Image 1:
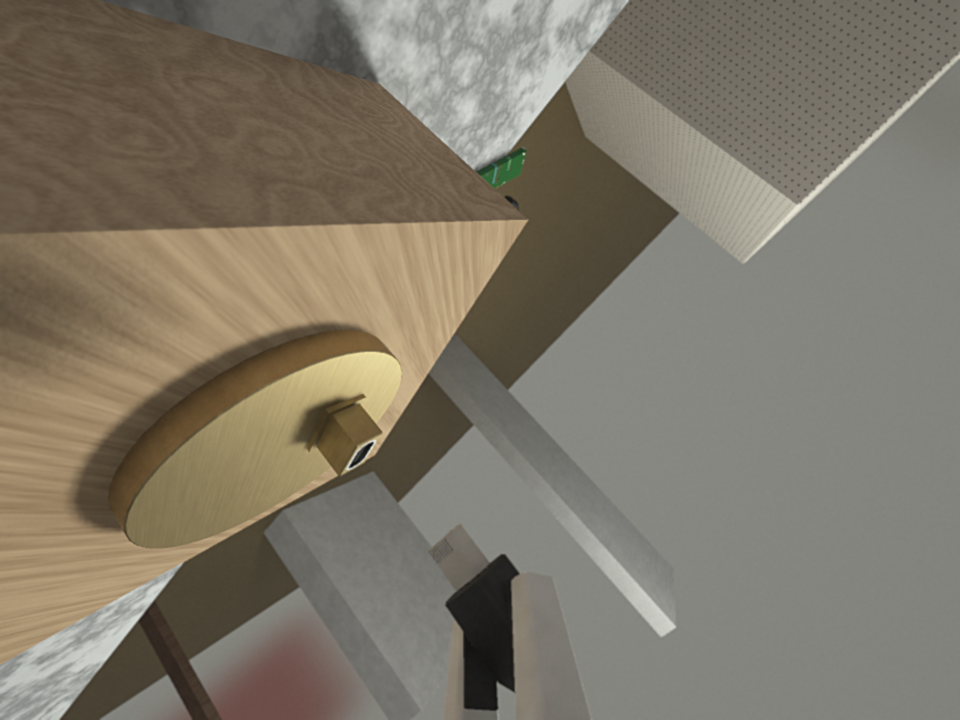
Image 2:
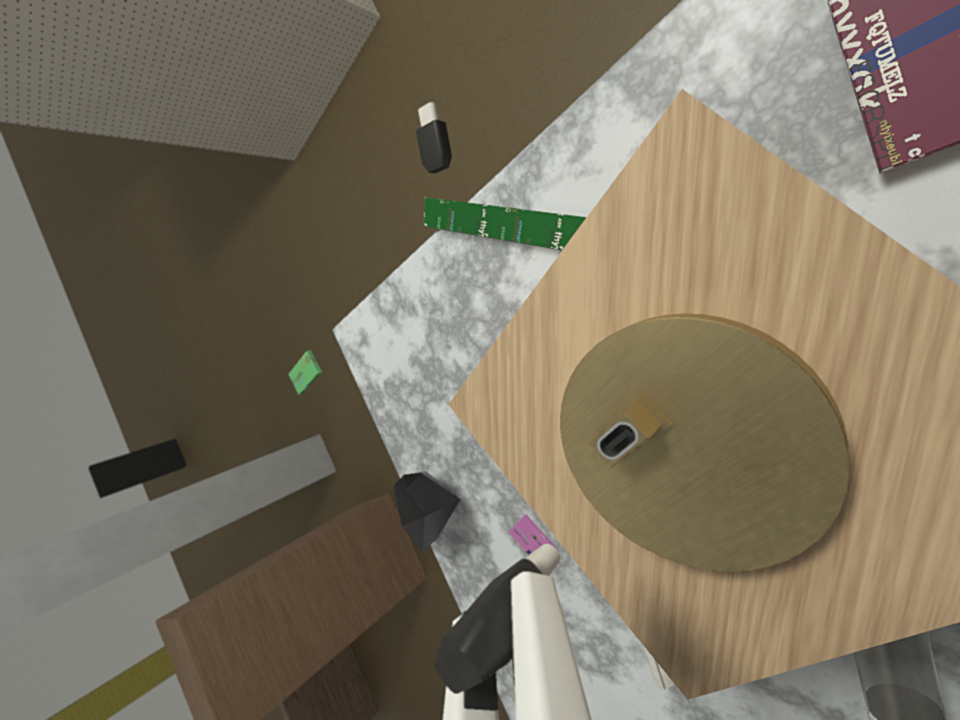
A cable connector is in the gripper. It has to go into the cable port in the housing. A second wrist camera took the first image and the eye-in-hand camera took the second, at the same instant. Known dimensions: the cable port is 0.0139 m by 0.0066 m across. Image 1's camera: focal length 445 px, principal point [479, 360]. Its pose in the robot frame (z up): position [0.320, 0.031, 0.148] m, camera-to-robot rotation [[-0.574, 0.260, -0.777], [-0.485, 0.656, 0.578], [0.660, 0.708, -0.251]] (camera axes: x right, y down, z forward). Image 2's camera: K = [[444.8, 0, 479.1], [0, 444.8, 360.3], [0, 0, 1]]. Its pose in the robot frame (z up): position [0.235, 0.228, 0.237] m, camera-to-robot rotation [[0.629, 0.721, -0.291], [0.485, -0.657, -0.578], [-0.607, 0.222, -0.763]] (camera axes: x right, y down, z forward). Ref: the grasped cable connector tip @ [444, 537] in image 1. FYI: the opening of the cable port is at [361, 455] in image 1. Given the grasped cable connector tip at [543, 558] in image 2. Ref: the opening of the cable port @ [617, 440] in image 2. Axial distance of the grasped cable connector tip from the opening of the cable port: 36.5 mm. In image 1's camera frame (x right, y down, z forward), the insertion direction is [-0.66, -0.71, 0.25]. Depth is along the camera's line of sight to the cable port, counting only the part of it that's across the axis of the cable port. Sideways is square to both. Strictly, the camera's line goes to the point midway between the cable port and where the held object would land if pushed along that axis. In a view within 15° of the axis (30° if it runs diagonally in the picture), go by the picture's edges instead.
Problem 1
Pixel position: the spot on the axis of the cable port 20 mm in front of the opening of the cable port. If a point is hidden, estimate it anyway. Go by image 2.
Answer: [590, 466]

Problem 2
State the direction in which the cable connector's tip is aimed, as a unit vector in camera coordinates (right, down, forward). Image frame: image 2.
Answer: [0.57, -0.26, 0.78]

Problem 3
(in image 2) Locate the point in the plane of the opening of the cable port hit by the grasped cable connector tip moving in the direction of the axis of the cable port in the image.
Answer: [596, 498]

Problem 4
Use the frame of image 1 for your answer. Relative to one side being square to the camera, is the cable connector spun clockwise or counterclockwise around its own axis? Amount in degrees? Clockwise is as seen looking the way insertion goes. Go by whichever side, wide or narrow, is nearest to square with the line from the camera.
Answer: 35° clockwise

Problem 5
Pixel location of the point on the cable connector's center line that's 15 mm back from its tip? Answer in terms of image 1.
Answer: [481, 589]

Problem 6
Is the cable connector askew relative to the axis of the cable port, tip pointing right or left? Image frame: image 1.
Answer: Right

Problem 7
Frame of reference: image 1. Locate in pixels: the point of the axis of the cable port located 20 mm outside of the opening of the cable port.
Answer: [399, 504]

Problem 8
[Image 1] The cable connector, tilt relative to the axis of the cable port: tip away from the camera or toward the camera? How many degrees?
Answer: 2° away

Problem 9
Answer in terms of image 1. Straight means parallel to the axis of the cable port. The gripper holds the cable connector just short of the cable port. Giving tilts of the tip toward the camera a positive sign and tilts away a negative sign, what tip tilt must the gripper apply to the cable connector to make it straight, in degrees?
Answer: +2°

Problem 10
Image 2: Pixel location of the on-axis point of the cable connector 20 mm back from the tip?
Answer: [504, 609]

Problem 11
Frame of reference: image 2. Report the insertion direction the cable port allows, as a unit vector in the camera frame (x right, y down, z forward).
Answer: [0.61, -0.22, 0.76]

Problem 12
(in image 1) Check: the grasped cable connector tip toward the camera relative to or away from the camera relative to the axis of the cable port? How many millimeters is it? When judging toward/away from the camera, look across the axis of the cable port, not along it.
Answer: 23.1 mm toward

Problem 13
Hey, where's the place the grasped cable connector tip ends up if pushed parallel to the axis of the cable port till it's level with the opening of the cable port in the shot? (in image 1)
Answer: [358, 429]

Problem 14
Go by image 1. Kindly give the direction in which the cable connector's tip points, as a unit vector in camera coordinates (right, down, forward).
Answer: [-0.63, -0.72, 0.29]
